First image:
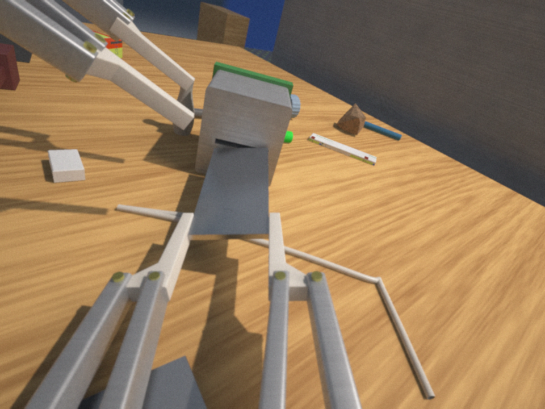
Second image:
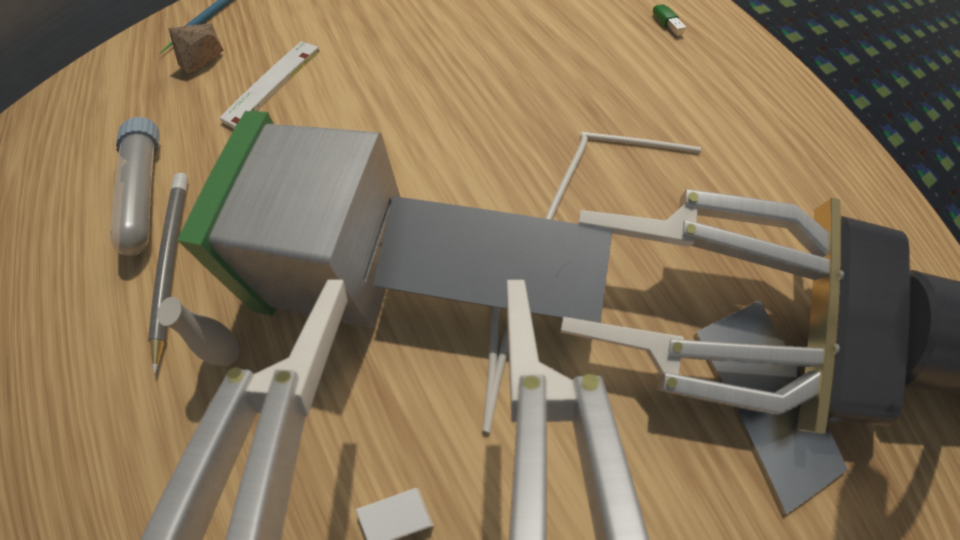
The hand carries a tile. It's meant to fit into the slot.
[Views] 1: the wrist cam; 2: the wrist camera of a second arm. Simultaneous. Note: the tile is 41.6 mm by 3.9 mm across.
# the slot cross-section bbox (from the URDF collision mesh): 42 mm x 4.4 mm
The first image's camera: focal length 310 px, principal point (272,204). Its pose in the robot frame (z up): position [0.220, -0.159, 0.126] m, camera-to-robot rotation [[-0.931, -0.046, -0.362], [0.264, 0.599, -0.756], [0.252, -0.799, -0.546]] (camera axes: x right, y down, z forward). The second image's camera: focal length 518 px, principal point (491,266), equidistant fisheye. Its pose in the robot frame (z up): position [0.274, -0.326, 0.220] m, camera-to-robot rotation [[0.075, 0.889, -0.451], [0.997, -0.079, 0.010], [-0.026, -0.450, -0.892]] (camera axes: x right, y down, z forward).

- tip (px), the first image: (241,150)
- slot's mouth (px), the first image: (242,146)
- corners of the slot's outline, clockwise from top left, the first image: (215,138), (268,150), (267,155), (214,143)
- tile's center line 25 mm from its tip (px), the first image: (239,166)
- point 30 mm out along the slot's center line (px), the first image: (239,164)
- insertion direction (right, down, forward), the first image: [-0.01, -0.57, 0.82]
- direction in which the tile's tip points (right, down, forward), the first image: [-0.02, -0.59, 0.81]
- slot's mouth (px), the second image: (378,238)
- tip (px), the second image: (383,240)
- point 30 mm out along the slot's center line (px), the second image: (442,248)
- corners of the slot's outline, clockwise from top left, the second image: (390,196), (392,202), (365,282), (363,277)
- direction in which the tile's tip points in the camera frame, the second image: [-0.98, -0.16, 0.08]
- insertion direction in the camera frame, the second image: [-0.98, -0.16, 0.11]
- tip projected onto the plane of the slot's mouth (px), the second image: (378,240)
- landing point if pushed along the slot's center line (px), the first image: (241,149)
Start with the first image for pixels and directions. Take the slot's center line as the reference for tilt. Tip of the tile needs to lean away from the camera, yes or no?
Yes
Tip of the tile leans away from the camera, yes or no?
No
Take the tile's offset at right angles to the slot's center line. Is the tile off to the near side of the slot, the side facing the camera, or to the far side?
far
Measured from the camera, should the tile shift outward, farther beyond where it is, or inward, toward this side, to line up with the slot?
Inward
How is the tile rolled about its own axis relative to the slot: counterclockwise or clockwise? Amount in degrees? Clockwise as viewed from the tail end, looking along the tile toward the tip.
15° counterclockwise
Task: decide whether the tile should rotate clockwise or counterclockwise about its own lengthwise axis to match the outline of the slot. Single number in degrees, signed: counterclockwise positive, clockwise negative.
-15
